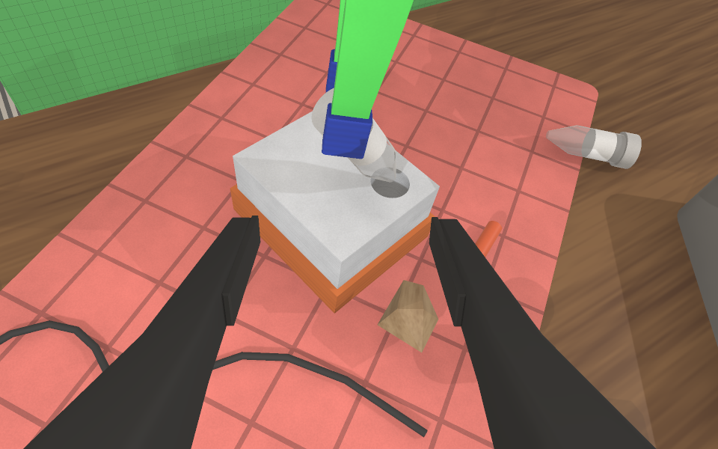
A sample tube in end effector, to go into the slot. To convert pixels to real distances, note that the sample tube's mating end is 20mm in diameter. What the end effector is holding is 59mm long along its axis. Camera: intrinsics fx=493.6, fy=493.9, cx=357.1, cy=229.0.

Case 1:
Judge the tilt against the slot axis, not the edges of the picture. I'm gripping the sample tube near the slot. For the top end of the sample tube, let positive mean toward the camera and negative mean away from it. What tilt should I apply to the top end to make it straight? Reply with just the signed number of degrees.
-15

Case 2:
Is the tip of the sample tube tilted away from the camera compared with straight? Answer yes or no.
yes

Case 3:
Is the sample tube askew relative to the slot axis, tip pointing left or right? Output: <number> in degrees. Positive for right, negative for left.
30

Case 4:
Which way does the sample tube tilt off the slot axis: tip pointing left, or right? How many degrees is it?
Right, 30 degrees
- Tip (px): (391, 177)
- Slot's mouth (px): (390, 182)
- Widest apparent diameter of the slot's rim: 40 px
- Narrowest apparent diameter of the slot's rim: 30 px
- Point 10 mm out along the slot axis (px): (393, 169)
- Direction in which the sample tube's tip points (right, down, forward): [0.45, 0.41, 0.79]
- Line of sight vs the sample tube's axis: 39 degrees
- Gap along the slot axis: 0.38 cm
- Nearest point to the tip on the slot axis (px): (391, 177)
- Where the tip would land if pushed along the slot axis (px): (390, 182)
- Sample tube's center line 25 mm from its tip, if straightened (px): (399, 143)
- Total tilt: 33 degrees
